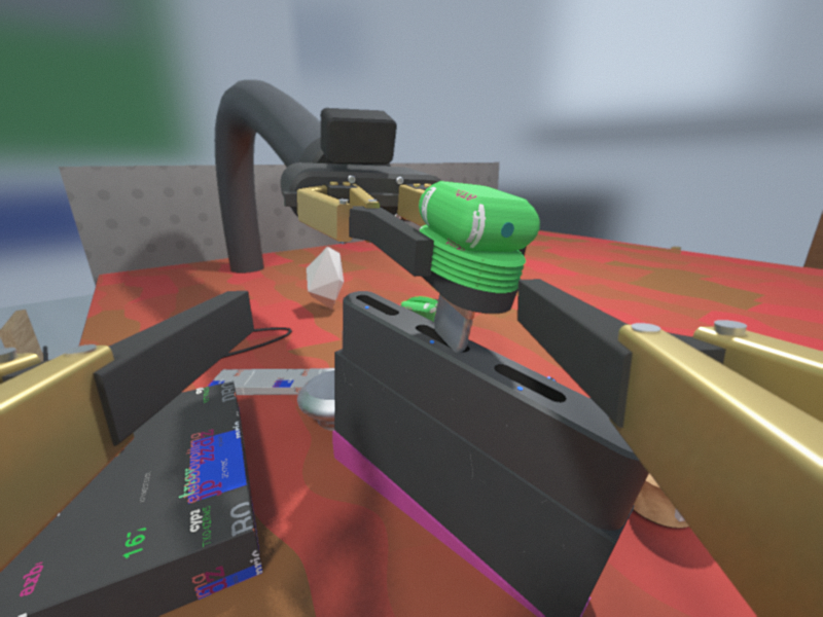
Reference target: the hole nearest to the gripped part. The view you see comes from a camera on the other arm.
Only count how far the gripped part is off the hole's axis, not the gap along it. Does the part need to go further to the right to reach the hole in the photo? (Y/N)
N

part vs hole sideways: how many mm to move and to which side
3.1 mm, left

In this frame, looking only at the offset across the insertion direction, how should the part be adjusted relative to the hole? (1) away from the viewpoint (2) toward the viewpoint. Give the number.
1

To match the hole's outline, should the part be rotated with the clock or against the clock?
against

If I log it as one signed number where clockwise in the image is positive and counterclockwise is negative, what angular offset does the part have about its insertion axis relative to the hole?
24°

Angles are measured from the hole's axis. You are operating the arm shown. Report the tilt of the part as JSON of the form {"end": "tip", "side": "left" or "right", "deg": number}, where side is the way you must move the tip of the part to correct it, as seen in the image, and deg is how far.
{"end": "tip", "side": "right", "deg": 3}

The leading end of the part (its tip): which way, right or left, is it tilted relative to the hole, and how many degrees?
Left, 3°
